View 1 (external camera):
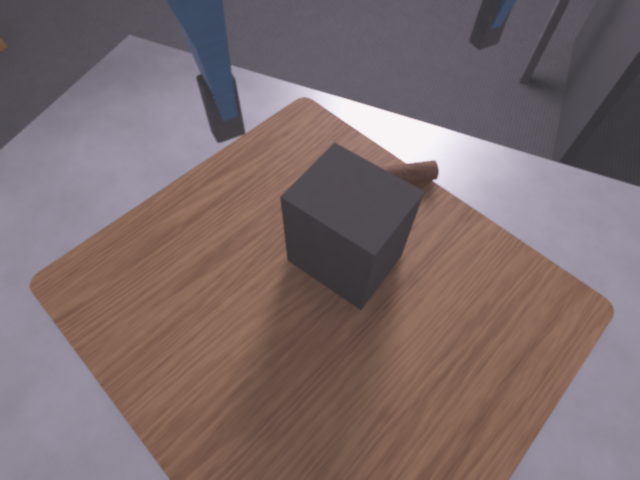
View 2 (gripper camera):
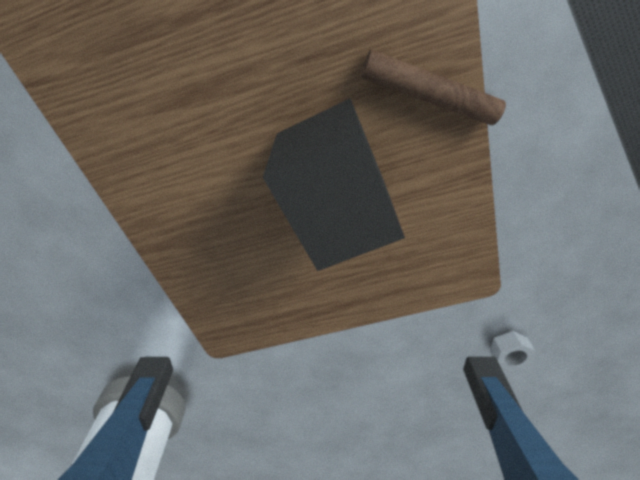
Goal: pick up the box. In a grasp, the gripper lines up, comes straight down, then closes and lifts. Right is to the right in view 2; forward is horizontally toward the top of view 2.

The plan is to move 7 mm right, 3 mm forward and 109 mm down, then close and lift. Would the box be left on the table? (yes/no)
no

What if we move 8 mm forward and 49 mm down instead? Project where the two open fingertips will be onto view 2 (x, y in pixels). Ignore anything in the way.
[204, 265] and [432, 265]

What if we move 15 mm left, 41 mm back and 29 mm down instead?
[177, 372] and [394, 372]

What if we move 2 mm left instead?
[167, 363] and [459, 362]
